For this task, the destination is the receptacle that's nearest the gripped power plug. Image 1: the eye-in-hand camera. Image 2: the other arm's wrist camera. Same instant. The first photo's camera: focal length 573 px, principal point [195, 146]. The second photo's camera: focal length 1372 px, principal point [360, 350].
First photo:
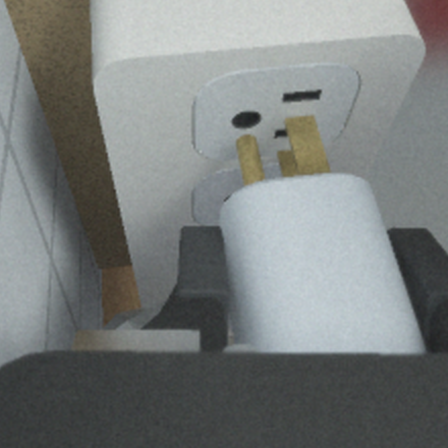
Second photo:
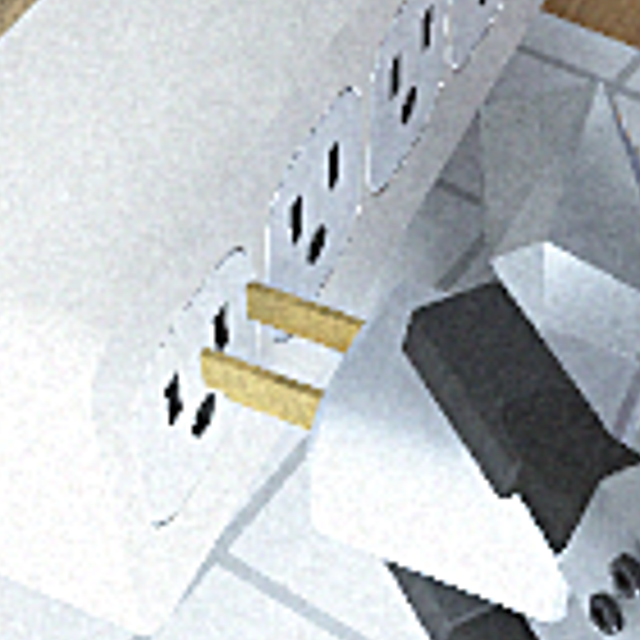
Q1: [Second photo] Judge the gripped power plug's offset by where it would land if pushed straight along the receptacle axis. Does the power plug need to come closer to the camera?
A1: Yes.

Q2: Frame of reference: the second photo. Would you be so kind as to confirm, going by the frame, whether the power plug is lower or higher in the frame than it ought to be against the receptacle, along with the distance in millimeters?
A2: Higher, 5 mm

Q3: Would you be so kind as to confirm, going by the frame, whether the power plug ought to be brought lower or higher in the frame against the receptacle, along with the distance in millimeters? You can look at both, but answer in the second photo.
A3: Lower, 5 mm
